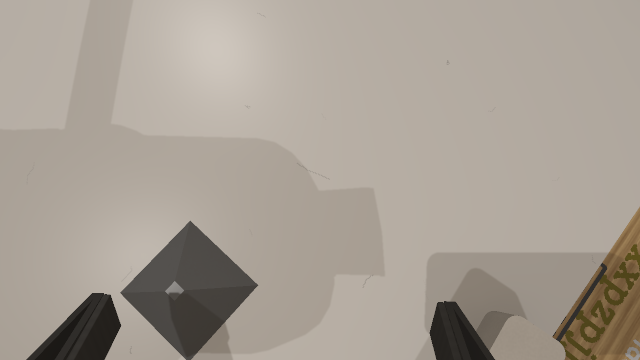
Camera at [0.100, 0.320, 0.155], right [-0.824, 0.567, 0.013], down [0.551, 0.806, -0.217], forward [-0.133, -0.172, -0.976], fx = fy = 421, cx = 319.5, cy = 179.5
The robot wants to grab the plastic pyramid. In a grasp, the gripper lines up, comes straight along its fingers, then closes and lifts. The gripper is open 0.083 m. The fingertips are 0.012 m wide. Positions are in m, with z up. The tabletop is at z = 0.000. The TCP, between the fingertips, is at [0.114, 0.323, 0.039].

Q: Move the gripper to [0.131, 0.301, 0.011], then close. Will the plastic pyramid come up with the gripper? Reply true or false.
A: false

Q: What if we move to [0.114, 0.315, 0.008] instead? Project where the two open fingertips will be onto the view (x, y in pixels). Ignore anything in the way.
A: [147, 281] and [393, 287]

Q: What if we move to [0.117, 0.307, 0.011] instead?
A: [122, 267] and [371, 273]

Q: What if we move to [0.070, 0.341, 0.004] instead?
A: [300, 271] and [537, 277]
